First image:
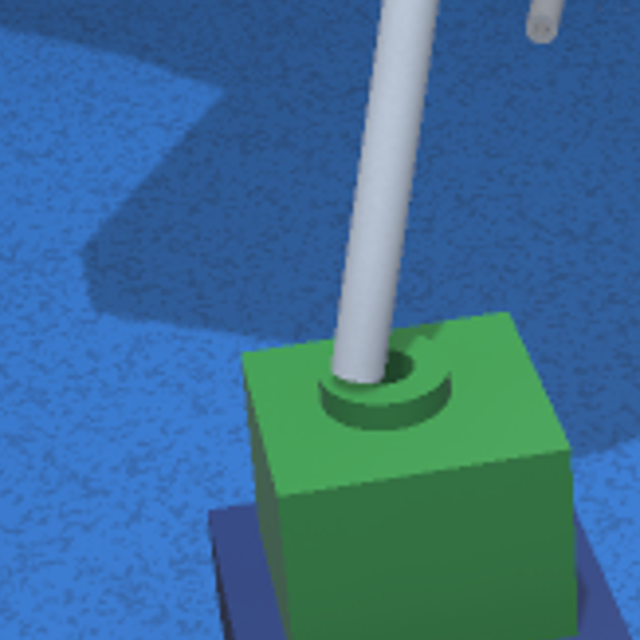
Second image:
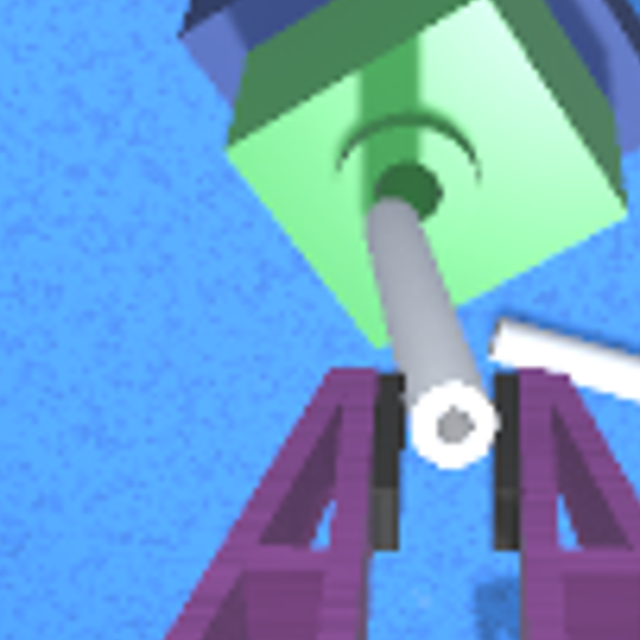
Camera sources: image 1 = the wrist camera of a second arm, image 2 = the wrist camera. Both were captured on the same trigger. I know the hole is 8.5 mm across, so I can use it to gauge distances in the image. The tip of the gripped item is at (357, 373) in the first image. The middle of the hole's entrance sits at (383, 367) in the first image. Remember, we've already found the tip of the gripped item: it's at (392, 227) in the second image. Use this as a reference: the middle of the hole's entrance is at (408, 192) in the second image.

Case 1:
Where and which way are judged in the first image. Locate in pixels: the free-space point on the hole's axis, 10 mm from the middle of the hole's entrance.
(378, 303)

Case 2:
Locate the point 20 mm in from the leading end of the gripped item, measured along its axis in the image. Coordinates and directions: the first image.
(377, 230)

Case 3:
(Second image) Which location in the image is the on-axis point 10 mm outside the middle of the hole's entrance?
(406, 231)

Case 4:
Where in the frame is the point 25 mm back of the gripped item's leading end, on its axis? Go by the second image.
(405, 270)

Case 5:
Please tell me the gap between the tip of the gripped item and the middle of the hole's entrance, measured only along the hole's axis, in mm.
1.3

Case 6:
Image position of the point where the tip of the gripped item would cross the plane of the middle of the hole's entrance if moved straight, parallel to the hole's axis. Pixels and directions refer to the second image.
(392, 222)

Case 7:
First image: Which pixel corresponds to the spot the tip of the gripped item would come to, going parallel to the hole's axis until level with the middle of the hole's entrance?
(357, 381)

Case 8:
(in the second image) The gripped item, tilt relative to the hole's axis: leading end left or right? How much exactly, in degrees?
4° left

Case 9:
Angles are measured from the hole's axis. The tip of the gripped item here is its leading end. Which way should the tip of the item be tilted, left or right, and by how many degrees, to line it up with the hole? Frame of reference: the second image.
Right, 4 degrees

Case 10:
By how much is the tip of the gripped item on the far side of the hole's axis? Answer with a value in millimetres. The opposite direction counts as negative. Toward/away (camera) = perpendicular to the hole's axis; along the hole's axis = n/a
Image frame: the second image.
+4.3

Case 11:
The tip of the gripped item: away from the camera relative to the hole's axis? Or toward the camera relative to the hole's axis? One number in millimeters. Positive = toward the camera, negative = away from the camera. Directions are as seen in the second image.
-4.3

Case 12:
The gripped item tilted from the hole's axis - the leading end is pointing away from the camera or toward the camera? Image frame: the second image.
away

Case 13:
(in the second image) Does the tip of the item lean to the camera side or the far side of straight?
It leans to the far side, by 18°.

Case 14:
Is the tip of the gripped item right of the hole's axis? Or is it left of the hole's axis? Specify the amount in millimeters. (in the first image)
3.6 mm left

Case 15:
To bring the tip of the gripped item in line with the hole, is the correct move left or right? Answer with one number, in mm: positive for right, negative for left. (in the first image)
+3.6
